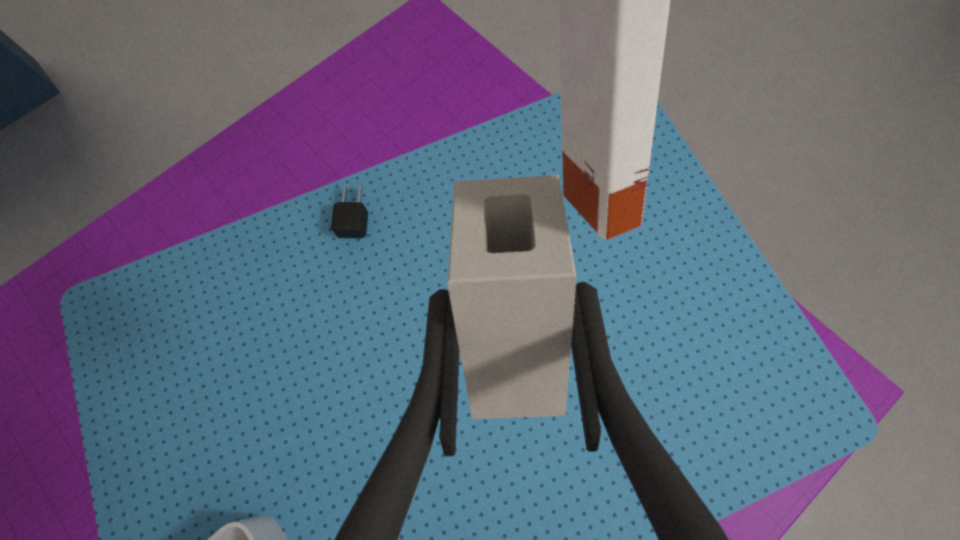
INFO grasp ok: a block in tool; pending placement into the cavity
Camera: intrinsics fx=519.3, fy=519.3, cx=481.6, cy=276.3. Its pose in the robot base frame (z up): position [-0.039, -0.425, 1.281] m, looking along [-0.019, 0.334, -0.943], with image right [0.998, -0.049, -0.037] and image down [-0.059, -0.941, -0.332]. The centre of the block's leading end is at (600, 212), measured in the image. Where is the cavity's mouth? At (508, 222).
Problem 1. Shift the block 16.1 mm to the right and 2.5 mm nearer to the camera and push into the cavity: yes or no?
No. That move goes the wrong way. Swing the block's tail end 3 deg to the right and 2 deg further from the camera, pivoting on its leading end. Twist it 23 deg clockwise, as seen from its tail end. Move the block 16.1 mm to the left and 2.5 mm nearer to the camera. Then guide it straight in.

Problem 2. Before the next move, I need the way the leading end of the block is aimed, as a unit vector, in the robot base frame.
[0.08, -0.39, -0.92]

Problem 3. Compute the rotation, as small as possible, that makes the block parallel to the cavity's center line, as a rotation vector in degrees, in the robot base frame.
[-2, 3, -1]

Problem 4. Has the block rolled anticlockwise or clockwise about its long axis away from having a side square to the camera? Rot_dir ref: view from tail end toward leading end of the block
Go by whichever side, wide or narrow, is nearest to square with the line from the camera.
Anticlockwise

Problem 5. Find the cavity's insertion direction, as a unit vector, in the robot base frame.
[0.02, -0.42, -0.91]

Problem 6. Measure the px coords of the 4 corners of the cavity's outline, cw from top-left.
(483, 196), (530, 193), (536, 251), (483, 253)

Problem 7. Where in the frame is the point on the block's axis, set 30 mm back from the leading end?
(608, 41)

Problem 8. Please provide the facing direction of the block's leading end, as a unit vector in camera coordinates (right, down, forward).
[0.13, 0.66, 0.74]

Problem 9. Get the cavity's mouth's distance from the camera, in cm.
9.3 cm

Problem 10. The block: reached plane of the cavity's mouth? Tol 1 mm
Yes

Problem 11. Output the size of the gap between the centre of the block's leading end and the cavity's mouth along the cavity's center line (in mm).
0.5 mm

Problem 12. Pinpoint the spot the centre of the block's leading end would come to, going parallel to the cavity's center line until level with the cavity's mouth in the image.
(600, 214)
